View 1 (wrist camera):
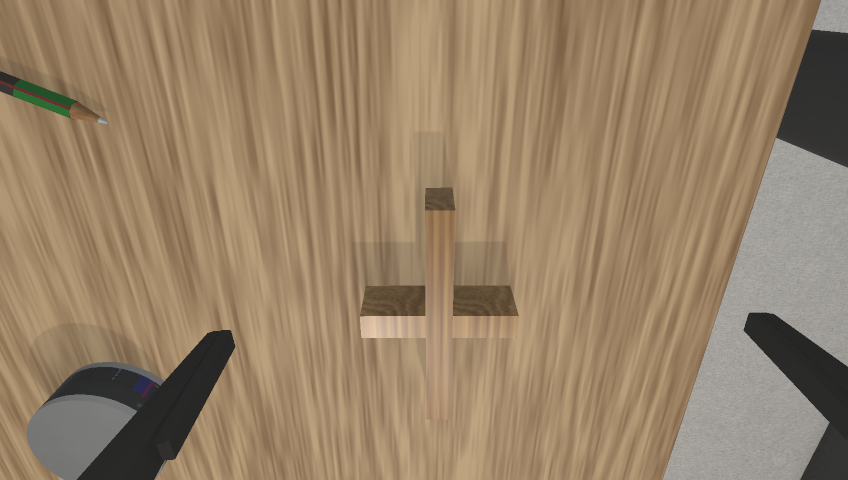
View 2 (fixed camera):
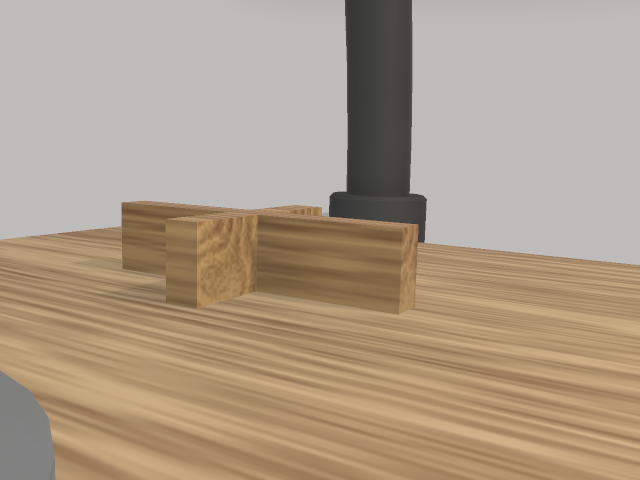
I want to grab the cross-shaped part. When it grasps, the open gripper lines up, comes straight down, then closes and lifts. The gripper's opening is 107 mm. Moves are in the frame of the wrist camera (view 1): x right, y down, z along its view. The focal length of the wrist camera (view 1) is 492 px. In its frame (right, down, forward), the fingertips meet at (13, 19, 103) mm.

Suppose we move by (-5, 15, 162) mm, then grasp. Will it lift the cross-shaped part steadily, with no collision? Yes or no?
No

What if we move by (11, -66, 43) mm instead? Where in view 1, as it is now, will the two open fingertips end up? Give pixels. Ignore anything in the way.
(325, 87) and (686, 71)

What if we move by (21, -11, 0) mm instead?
(334, 285) and (847, 267)

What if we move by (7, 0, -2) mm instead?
(262, 339) and (784, 322)

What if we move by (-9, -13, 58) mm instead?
(274, 262) and (600, 250)

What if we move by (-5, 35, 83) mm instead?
(304, 386) and (586, 378)
